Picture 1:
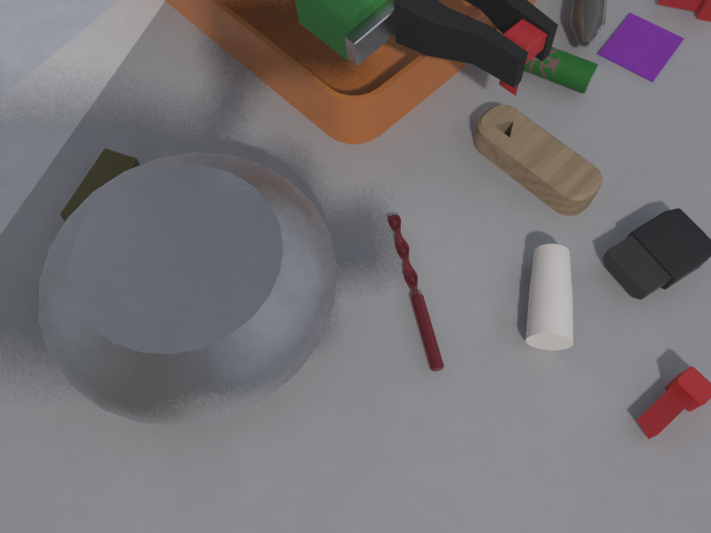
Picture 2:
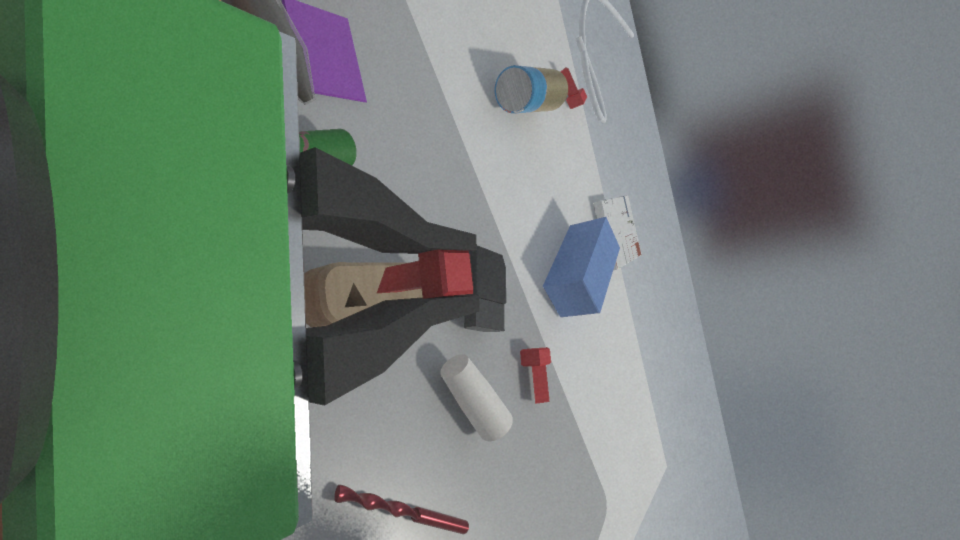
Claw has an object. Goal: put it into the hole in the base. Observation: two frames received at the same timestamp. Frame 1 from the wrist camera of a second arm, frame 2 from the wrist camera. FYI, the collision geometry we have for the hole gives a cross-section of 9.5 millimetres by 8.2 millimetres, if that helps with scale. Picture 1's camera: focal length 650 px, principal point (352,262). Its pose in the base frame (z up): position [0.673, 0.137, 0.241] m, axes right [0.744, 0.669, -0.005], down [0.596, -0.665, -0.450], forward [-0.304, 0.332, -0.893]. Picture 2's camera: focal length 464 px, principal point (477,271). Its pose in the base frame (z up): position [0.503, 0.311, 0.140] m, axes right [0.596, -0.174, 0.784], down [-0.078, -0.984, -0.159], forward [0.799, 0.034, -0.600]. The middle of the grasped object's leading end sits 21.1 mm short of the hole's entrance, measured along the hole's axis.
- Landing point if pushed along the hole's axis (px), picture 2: (344,293)
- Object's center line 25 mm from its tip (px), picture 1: (522,40)
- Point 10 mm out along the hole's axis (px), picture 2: (374,294)
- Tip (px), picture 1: (511,86)
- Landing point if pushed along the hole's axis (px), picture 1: (501,120)
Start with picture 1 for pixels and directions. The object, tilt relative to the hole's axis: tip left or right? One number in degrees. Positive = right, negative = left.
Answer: +2.1
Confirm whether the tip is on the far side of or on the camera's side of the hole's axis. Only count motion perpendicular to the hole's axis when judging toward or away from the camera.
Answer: Far side
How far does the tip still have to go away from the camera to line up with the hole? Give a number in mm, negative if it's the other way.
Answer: -3.5
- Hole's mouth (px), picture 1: (505,127)
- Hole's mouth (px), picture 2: (355,298)
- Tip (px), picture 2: (387,284)
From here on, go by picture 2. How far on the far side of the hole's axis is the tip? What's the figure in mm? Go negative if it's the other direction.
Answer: -3.9
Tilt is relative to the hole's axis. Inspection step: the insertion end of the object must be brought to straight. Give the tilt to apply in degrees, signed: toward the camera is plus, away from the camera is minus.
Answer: 1.8°
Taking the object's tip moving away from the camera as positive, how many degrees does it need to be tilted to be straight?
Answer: -1.8°
